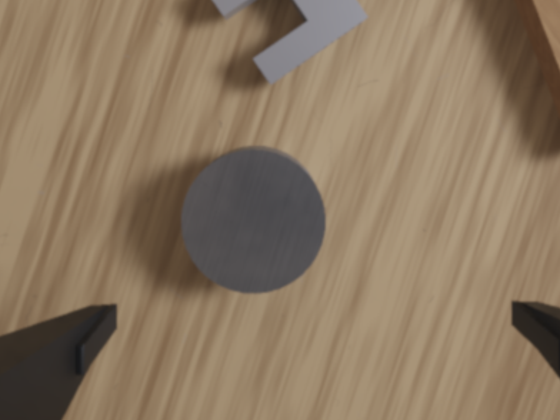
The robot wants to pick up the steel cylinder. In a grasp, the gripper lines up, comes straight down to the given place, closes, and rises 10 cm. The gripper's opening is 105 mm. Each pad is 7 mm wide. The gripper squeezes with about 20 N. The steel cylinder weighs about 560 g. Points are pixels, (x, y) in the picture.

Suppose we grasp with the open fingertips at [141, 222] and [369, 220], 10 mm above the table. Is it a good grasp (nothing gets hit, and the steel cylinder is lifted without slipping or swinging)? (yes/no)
yes
